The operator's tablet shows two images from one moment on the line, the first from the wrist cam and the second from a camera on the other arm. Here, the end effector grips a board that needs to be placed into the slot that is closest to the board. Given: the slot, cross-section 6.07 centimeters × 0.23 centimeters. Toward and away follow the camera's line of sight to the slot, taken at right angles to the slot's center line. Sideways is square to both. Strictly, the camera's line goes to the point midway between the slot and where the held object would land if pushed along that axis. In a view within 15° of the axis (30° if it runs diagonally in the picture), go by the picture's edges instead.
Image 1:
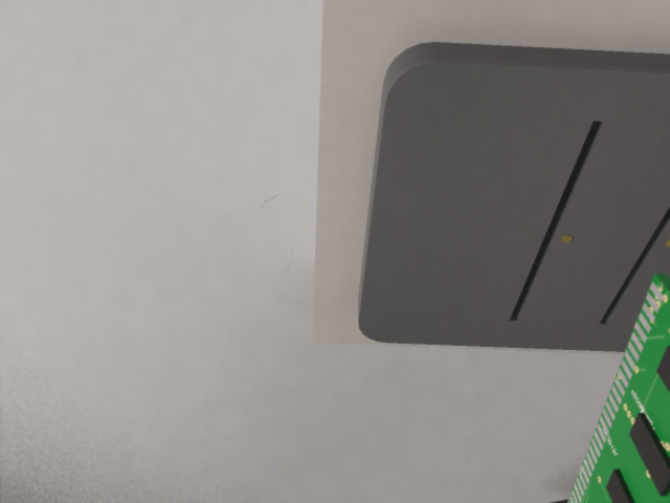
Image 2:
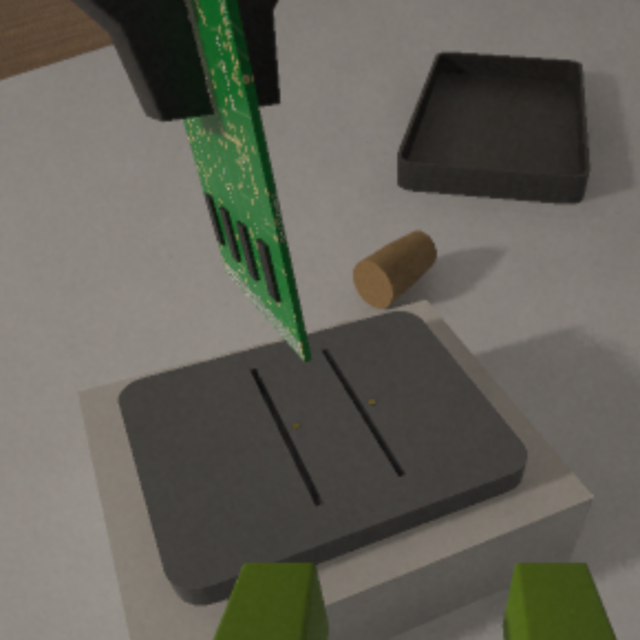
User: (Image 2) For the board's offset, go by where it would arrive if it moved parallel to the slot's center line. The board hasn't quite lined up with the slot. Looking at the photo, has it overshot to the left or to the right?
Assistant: It has overshot to the right.
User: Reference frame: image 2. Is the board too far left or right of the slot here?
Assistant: right
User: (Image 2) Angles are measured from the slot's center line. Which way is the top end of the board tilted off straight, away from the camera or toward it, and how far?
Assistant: Away from the camera, 11 degrees
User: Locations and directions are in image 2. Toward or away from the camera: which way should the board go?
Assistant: Away from the camera
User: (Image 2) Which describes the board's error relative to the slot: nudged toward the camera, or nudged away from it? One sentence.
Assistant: It's nudged toward the camera.
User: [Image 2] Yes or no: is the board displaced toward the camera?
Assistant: Yes
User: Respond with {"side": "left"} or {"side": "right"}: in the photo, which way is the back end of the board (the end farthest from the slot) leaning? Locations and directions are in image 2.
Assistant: {"side": "left"}
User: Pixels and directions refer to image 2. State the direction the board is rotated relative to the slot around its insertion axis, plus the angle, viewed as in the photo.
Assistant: counterclockwise, 3°
